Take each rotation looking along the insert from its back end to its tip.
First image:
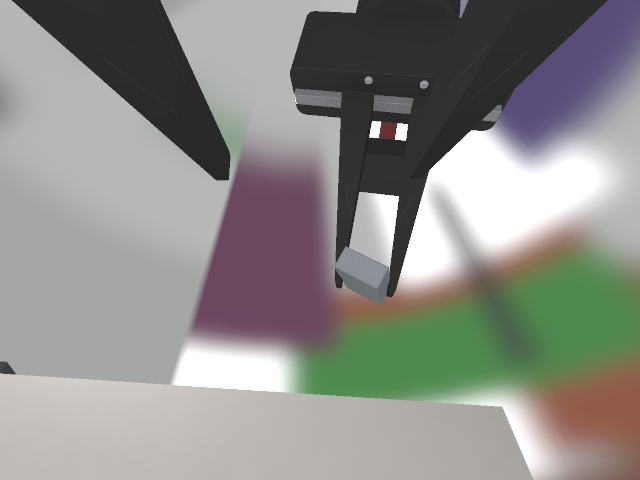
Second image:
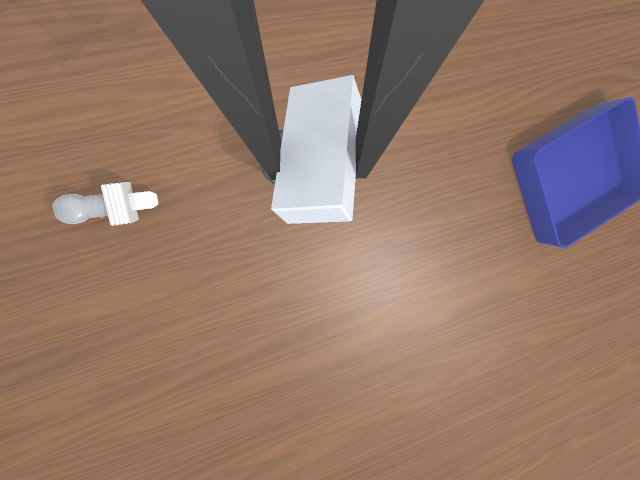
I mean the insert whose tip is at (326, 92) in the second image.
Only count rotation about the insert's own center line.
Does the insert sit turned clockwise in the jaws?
no

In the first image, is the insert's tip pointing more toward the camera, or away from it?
toward
